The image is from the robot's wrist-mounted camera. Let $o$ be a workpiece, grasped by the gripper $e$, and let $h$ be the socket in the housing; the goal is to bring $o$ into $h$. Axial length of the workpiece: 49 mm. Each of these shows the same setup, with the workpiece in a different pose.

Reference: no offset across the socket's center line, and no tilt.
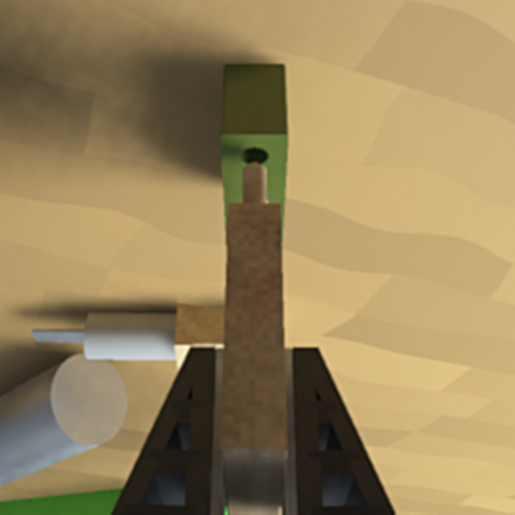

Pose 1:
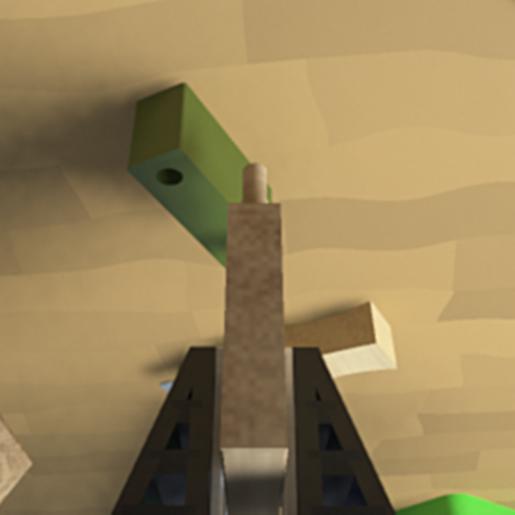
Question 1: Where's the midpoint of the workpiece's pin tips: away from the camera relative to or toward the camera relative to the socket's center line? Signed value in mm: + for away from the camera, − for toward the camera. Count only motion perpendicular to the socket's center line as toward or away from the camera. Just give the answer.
-5.7
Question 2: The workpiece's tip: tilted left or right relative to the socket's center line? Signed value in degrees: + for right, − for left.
+1
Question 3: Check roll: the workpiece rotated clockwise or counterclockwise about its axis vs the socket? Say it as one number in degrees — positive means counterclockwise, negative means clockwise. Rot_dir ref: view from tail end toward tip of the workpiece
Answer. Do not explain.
-28
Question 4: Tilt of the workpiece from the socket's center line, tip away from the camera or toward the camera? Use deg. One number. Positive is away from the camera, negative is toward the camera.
-3
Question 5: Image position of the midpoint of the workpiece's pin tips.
[254, 212]

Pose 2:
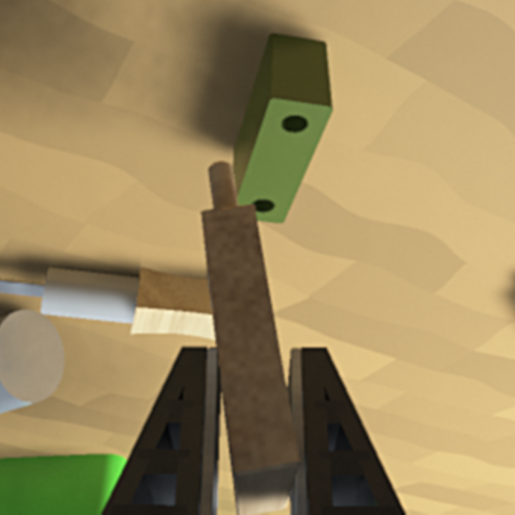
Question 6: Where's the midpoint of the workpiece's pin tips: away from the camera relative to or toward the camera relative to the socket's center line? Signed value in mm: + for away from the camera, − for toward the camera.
-3.2
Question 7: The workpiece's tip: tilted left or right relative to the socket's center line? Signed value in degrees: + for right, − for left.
-9
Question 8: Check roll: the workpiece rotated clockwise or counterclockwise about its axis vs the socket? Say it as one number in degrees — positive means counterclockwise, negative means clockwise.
+12
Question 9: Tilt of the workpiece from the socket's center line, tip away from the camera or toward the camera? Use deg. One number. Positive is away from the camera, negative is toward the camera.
-6
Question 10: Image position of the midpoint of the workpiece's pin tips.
[221, 204]

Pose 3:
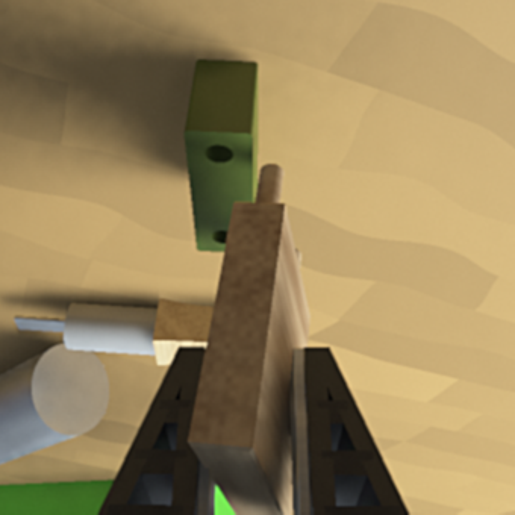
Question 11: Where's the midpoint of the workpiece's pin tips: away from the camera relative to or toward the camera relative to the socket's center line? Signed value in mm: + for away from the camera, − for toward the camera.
+0.8
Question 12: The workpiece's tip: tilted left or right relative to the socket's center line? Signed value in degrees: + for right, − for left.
+4
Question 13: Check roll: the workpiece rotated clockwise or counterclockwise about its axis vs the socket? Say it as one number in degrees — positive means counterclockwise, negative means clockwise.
+9
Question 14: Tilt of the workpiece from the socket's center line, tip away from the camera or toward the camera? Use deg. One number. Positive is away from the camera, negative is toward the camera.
0
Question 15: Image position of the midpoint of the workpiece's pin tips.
[282, 213]

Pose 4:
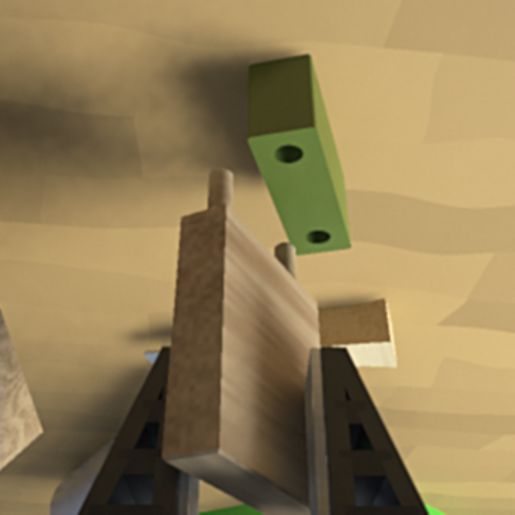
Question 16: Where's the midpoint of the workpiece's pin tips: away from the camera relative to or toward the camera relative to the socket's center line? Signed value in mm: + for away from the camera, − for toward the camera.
+3.7
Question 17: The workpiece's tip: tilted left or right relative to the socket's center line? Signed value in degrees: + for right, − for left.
0
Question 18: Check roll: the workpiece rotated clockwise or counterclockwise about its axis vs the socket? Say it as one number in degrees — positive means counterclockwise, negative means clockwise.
+12
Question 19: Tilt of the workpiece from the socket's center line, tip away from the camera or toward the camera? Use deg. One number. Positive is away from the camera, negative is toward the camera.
0
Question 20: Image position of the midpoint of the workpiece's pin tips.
[254, 212]

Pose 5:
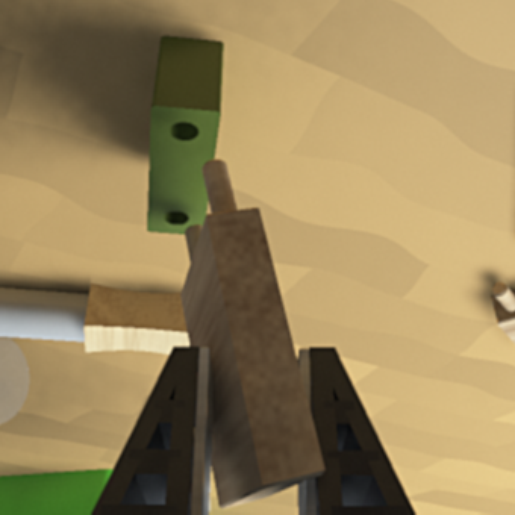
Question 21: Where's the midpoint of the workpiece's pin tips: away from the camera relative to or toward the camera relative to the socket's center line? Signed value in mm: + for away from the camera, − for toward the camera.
-1.6
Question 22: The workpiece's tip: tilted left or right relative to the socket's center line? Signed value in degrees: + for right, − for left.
-14
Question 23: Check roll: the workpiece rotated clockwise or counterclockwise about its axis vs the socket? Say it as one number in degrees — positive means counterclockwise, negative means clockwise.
-2
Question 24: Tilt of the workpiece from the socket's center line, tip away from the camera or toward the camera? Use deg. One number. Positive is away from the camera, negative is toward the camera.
-11
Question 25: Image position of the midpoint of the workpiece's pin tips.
[203, 198]

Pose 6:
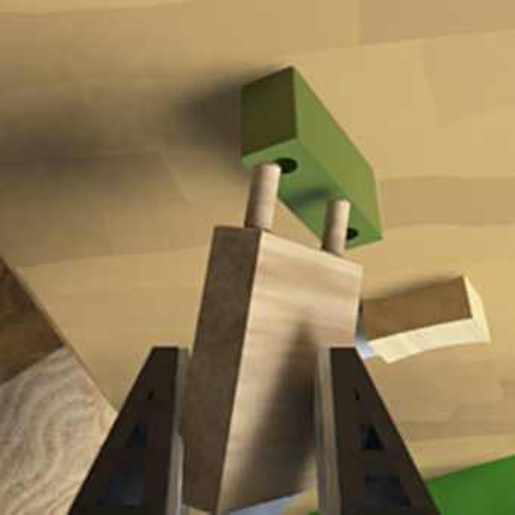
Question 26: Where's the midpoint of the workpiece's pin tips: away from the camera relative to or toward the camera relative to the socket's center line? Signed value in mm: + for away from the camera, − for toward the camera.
-15.1
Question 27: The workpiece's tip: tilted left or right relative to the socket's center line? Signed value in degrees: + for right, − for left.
+12
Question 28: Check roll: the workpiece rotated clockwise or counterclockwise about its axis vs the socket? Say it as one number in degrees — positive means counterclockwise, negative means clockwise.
-1
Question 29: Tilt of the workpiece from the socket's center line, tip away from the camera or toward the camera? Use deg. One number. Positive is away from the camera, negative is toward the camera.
-25
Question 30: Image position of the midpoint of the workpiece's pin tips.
[306, 183]

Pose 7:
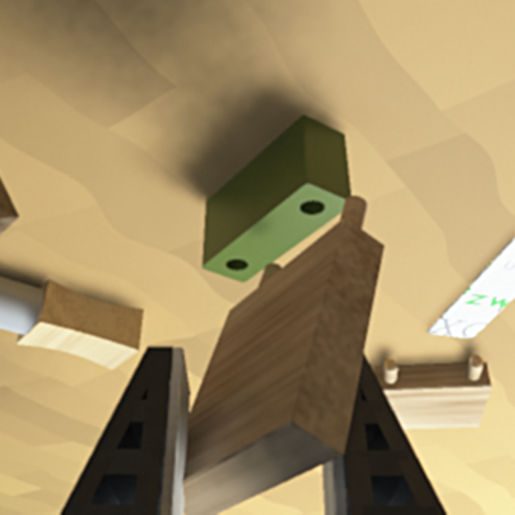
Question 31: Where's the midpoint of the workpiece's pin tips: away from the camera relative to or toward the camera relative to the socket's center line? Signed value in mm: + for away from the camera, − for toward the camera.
-10.0
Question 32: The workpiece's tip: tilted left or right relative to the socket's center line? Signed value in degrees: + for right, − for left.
+15
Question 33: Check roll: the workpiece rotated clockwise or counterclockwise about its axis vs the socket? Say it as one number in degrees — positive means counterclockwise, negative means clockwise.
+3
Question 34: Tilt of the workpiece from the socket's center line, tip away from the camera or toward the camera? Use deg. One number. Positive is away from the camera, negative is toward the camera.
+12
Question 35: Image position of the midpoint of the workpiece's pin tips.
[313, 237]
